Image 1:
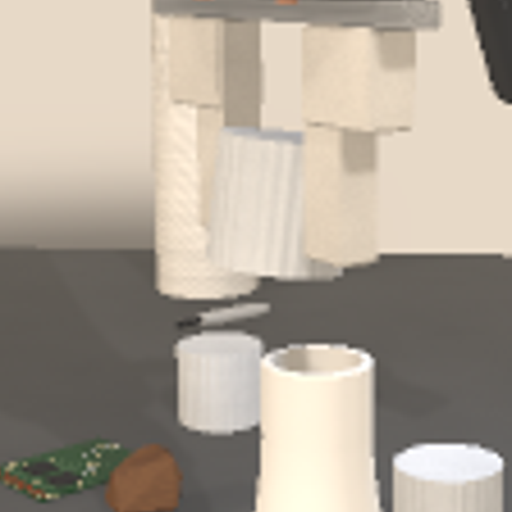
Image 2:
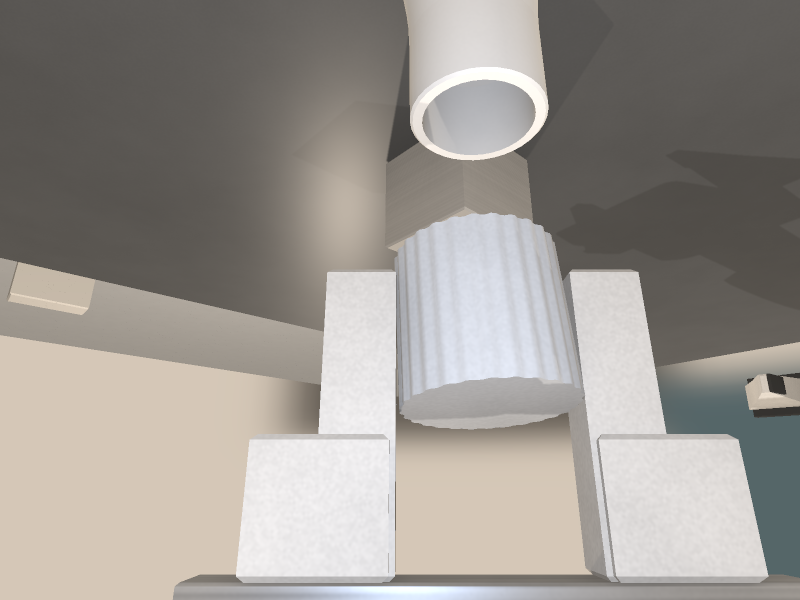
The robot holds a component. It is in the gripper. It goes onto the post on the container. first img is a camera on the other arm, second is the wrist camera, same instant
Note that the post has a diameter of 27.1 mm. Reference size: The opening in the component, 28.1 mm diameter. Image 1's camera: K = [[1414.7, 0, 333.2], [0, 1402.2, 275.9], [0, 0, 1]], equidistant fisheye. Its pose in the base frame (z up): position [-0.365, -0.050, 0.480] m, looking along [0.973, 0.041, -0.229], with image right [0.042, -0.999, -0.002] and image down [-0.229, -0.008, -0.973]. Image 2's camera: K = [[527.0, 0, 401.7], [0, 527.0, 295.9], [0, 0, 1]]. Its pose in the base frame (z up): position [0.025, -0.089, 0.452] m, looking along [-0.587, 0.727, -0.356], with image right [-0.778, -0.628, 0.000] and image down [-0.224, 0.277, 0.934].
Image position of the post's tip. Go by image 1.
(316, 359)
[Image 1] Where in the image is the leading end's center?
(274, 264)
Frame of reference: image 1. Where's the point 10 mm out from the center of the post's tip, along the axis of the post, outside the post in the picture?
(316, 319)
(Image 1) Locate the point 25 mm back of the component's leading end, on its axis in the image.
(286, 158)
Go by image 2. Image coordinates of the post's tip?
(478, 121)
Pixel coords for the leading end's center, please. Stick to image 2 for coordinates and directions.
(473, 260)
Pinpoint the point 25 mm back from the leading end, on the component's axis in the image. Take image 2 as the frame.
(487, 379)
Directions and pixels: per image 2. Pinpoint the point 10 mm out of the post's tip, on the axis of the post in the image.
(480, 163)
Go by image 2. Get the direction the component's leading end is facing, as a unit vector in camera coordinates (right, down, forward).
[-0.03, -0.88, 0.46]
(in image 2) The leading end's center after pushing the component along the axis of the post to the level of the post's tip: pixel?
(468, 156)
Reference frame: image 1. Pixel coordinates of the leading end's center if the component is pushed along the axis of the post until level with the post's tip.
(275, 367)
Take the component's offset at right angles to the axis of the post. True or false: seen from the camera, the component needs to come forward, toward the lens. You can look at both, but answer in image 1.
False
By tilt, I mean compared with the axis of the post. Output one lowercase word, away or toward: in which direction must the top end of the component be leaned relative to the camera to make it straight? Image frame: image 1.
toward
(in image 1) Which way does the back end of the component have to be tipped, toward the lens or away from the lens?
Toward the lens
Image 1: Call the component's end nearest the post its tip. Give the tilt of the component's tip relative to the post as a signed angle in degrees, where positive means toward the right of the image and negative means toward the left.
-7°
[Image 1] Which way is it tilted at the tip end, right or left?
left
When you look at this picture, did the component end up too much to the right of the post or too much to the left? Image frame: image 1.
left
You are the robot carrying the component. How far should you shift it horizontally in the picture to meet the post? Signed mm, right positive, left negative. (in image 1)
+9.8 mm
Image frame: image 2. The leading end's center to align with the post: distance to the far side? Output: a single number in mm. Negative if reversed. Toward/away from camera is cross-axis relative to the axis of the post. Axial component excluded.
-11.2
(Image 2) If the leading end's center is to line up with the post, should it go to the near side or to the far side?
Near side
